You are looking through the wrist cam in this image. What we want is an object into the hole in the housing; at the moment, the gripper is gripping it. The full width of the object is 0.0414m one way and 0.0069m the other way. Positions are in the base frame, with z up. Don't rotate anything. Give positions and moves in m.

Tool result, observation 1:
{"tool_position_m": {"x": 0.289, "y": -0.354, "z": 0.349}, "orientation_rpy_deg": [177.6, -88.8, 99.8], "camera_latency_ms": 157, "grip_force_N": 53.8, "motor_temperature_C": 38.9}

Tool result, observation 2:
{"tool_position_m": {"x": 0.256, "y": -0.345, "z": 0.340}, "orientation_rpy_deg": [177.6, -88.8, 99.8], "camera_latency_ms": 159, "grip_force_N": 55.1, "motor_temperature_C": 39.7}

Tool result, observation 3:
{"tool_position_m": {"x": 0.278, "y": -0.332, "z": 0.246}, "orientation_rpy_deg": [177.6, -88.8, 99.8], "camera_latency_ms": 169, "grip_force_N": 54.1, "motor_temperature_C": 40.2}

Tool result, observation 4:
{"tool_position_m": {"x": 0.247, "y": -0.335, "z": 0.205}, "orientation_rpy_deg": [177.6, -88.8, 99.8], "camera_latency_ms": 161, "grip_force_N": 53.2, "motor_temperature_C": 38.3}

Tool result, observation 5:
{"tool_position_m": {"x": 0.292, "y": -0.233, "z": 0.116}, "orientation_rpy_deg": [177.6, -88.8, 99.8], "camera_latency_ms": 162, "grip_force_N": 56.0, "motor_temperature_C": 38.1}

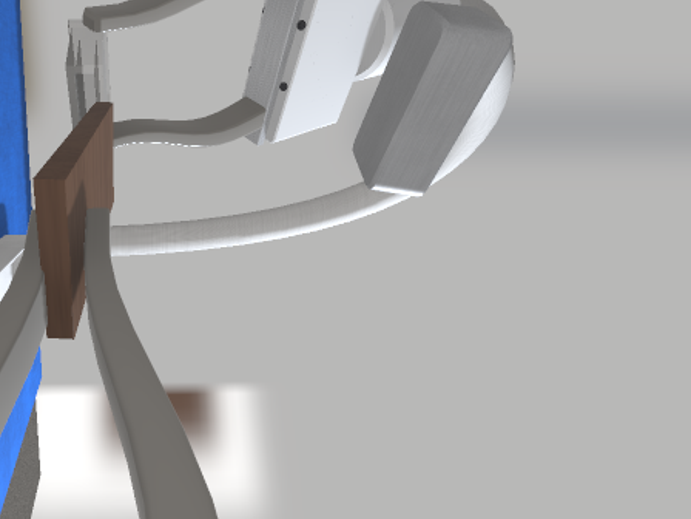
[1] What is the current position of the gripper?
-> {"x": 0.292, "y": -0.233, "z": 0.116}
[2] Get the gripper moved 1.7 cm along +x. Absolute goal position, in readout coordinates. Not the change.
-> {"x": 0.309, "y": -0.233, "z": 0.116}
